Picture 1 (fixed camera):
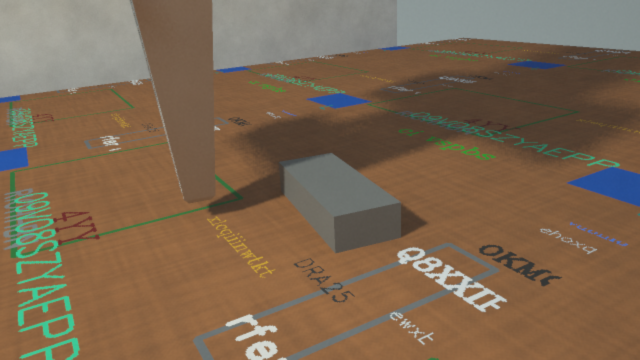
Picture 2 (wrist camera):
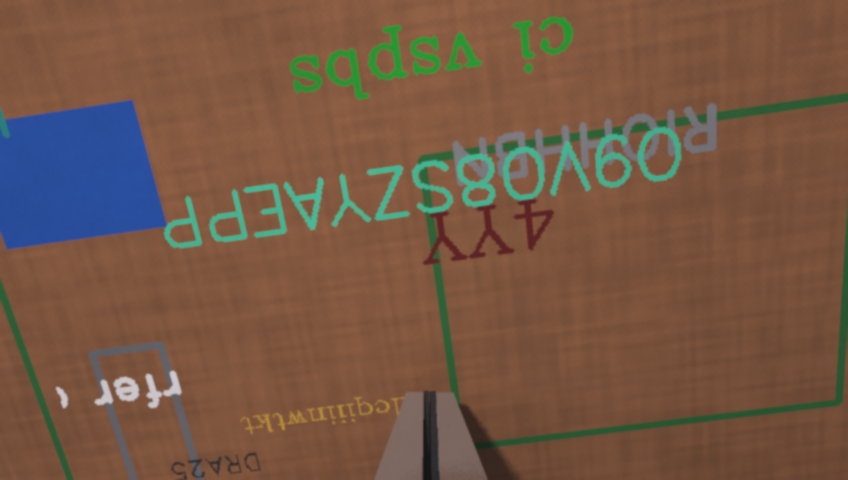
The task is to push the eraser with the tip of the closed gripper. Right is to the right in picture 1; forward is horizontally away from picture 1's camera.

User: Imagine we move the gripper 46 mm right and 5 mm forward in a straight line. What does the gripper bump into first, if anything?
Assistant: The eraser
